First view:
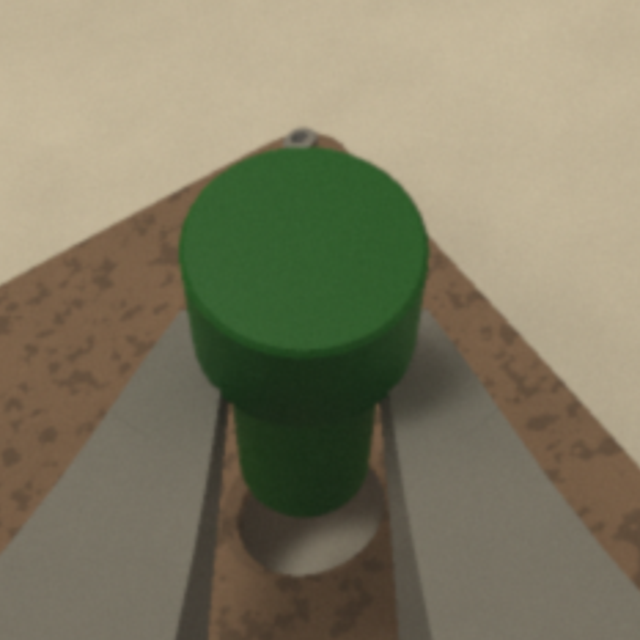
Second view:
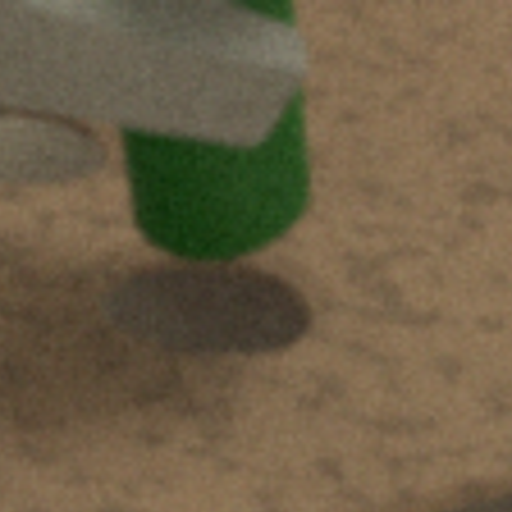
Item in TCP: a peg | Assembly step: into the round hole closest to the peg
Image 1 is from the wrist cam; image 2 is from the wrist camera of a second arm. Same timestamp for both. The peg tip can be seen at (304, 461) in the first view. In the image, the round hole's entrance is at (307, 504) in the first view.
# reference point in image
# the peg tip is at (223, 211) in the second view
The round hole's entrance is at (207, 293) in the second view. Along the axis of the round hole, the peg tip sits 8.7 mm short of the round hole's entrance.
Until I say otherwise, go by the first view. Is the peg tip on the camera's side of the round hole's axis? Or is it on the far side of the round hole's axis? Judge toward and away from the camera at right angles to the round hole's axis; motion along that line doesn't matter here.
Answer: camera's side
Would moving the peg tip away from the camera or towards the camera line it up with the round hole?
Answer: away
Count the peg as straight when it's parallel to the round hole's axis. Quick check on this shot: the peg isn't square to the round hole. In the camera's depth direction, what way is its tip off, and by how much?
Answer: Away from the camera, 20°
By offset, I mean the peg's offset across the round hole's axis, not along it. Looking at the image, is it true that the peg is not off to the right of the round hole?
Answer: No
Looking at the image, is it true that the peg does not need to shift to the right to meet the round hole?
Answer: Yes
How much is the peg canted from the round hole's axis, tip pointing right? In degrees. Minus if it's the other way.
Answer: -9
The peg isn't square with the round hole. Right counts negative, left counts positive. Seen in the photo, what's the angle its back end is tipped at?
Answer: -9°
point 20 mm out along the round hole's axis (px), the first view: (261, 404)
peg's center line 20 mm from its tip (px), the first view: (304, 387)
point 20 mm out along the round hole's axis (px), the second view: (239, 75)
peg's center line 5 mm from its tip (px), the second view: (217, 166)
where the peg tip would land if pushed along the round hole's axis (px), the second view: (209, 303)
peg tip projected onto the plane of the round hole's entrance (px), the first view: (322, 502)
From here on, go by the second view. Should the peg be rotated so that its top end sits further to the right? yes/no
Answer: yes
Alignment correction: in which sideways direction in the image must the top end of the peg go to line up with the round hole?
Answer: Right
